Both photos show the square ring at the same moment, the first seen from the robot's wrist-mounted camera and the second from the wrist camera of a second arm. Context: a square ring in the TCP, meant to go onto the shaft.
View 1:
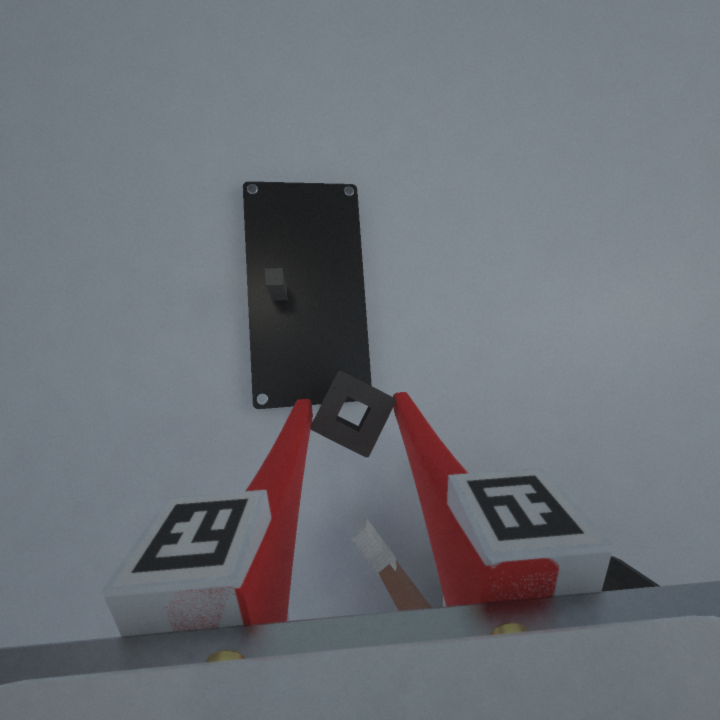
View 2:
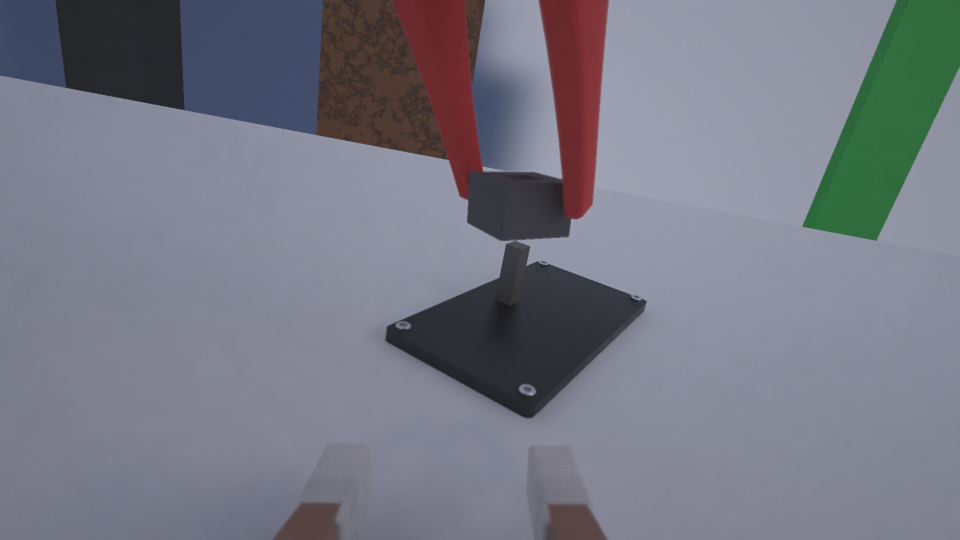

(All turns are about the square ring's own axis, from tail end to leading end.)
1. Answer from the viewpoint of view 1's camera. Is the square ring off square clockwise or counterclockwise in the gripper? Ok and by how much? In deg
Clockwise, 31°
